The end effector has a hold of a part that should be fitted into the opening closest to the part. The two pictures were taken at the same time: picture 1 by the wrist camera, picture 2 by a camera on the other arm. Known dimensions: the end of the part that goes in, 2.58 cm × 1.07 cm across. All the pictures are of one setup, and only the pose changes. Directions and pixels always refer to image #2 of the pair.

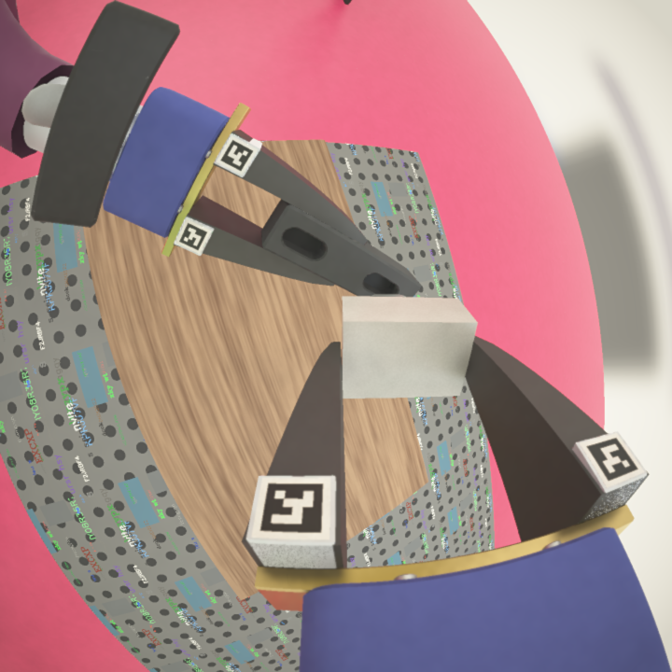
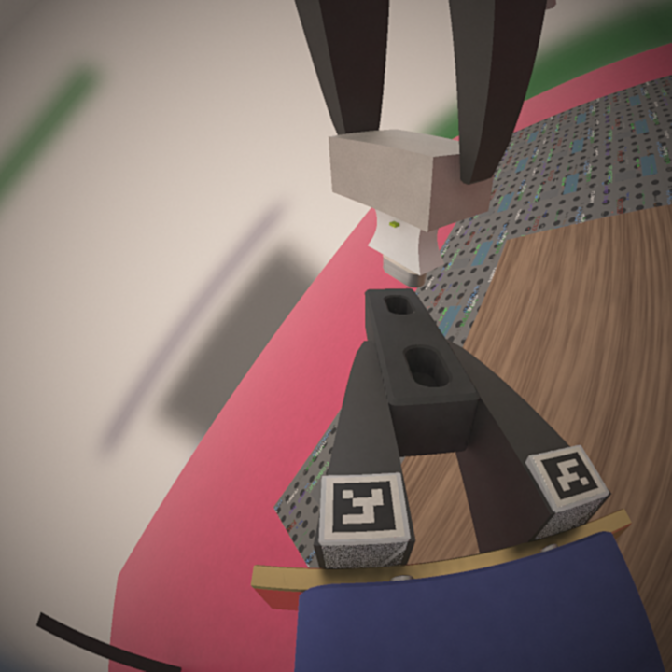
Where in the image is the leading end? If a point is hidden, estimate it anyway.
(403, 275)
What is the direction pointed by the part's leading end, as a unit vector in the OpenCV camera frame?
[0.06, 0.73, 0.68]

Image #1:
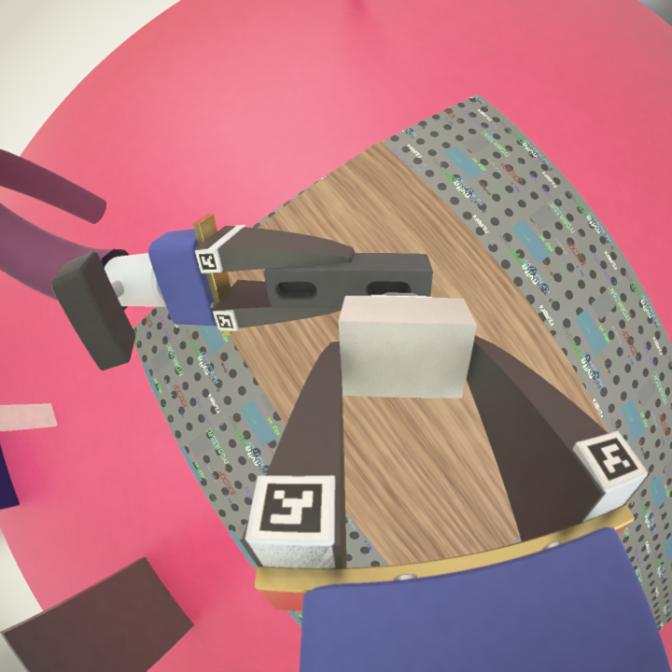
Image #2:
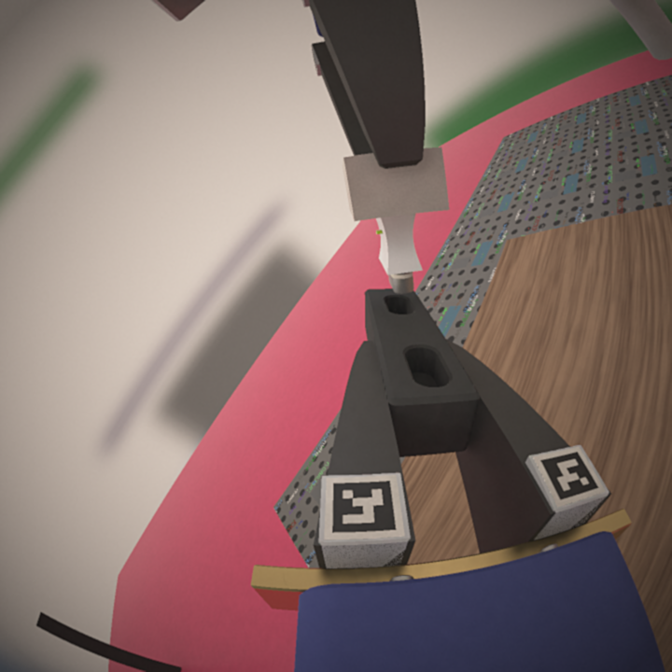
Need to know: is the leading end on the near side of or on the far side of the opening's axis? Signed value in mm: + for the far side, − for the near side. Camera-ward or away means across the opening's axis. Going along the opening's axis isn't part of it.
7.6
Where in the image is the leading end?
(401, 285)
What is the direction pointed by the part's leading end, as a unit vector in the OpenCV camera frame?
[0.17, 0.88, 0.44]
